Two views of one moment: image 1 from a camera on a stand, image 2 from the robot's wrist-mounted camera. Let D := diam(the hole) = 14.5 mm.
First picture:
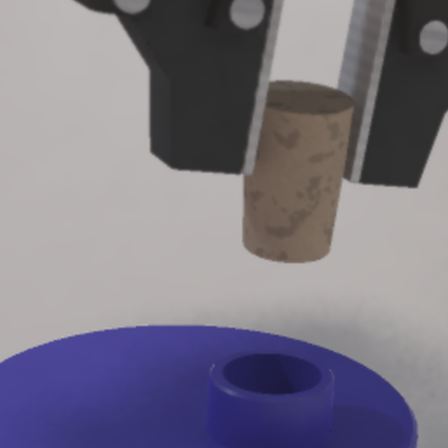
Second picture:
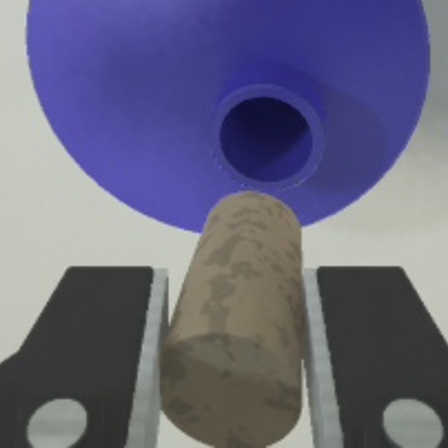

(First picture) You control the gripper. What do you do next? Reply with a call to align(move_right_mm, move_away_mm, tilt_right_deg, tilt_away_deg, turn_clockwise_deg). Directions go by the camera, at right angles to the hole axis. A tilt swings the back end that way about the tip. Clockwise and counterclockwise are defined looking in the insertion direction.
align(-0.8, 1.0, -1, 4, 0)
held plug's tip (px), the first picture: x=286, y=245
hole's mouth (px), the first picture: x=272, y=373
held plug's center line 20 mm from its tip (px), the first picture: x=298, y=111
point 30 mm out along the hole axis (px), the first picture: x=285, y=177
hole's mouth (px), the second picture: x=265, y=140
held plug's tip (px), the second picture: x=253, y=232
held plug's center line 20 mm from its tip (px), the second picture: x=229, y=375
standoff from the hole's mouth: 20 mm
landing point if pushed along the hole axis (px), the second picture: x=267, y=147
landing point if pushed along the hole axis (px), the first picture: x=277, y=376
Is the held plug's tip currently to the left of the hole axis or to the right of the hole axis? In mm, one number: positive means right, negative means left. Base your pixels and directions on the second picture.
0
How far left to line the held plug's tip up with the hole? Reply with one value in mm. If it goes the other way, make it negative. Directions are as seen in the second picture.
0
